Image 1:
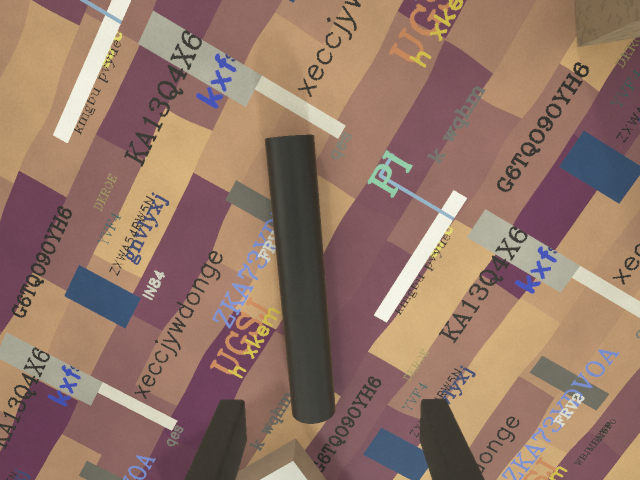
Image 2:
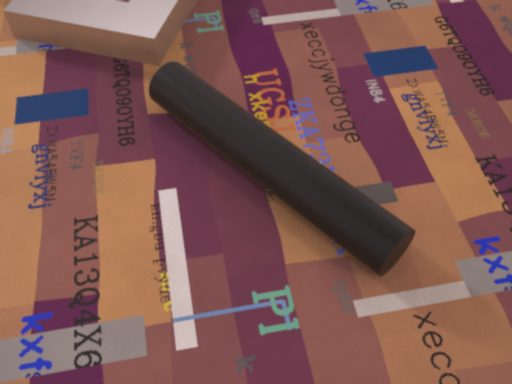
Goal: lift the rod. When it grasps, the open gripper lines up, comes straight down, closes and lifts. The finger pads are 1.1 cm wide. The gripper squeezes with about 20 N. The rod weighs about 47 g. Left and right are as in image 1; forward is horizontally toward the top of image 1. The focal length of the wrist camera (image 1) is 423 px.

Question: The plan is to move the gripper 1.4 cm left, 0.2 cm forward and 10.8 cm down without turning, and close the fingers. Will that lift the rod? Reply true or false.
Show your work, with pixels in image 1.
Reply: Open fingertips: [260, 279] and [344, 278]
Their height above the table: 0.9 cm
Way in: clear.
The fingers overlap it by 1.3 cm from their tips.
Width at the pads: 2.2 cm
Once gripped, the pads press on it head-on.
Weight: about 47 g
Center of mass: [302, 282], 0.1 cm horizontally from the middle of where it's gripped
The pads can hold that.
Answer: true

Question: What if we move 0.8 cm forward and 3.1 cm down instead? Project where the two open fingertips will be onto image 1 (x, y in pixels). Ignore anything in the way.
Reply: [265, 331] and [398, 330]

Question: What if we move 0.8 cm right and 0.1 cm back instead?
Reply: [281, 424] and [454, 424]

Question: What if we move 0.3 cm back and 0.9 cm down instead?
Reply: [253, 409] and [411, 408]

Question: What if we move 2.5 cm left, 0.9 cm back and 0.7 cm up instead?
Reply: [128, 474] and [307, 474]

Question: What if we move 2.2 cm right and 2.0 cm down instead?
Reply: [340, 377] and [485, 376]

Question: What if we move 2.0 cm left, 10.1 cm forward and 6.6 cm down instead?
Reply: [214, 35] and [332, 32]
